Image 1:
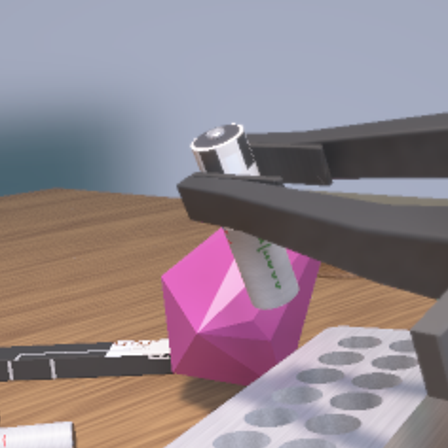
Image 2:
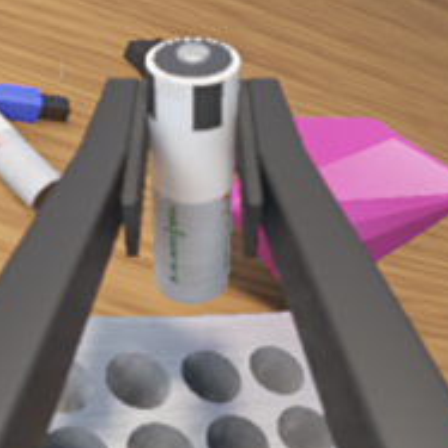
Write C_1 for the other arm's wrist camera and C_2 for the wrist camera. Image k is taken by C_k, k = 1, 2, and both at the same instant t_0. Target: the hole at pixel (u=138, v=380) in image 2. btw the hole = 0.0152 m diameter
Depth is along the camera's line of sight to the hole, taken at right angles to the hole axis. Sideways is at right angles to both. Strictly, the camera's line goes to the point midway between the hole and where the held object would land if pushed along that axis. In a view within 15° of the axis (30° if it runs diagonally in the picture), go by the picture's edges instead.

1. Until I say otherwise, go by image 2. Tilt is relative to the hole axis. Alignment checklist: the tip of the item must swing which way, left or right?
left
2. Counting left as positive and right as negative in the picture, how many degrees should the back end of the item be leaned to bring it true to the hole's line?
-20°
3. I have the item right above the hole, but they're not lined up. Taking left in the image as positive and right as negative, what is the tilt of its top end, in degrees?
20°
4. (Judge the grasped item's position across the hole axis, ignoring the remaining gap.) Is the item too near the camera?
No
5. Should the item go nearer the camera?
Yes
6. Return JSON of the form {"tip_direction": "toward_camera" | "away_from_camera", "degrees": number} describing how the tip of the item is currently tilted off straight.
{"tip_direction": "away_from_camera", "degrees": 9}
